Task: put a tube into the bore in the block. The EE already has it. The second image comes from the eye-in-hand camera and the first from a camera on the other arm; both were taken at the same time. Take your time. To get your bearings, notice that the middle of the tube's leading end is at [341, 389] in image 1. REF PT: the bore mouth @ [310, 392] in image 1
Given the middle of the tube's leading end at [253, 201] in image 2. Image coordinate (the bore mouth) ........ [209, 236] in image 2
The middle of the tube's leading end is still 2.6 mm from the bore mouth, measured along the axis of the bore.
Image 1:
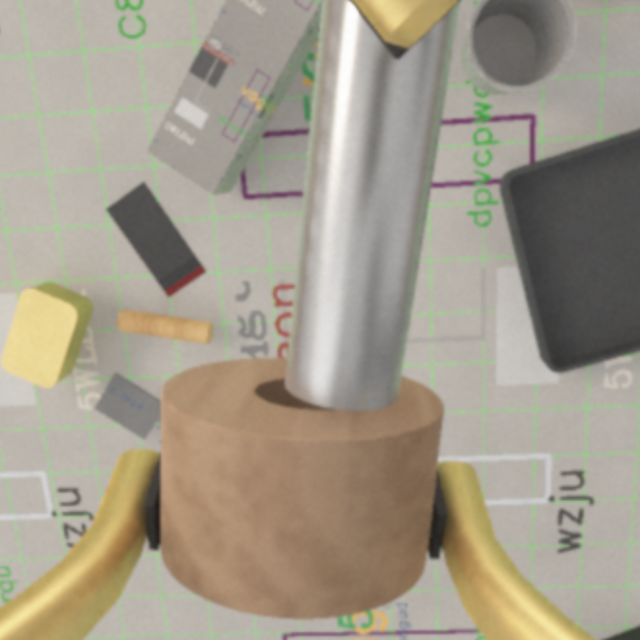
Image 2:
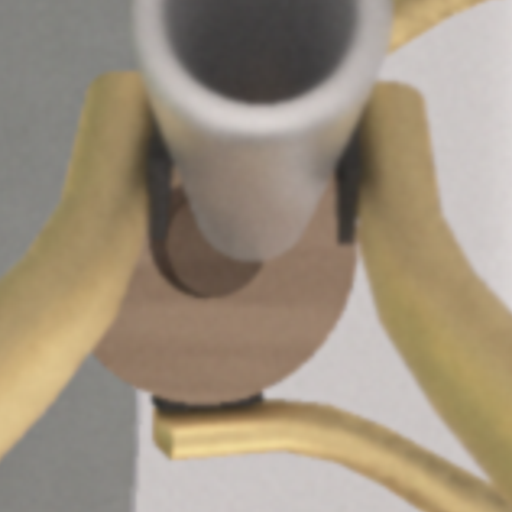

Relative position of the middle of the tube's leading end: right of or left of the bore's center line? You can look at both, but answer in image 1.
right

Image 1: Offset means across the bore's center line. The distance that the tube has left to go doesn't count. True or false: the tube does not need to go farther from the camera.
False

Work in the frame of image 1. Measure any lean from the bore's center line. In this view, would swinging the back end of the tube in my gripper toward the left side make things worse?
No

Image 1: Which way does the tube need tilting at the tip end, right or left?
Right

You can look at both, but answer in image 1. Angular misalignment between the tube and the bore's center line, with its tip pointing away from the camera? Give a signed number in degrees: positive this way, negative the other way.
4

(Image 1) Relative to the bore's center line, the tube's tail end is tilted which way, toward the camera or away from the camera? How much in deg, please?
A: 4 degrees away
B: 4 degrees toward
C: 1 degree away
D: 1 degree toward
B
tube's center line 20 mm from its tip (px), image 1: [360, 241]
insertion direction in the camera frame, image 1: [-0.07, 0.96, 0.29]
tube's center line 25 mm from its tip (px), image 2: [254, 174]
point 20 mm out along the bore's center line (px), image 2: [193, 228]
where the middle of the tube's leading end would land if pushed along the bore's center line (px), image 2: [254, 202]
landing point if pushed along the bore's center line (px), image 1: [340, 407]

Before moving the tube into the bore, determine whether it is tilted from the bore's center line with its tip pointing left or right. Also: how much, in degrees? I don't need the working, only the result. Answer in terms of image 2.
4 degrees left

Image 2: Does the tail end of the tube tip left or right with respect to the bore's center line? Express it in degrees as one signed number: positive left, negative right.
-4

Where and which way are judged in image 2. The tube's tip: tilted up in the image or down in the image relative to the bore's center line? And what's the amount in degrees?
3 degrees down

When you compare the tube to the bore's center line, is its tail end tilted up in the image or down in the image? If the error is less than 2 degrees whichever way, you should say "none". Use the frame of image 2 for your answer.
up

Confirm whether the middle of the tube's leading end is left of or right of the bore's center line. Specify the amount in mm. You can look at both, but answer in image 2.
5.9 mm right

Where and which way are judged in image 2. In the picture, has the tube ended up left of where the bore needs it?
No
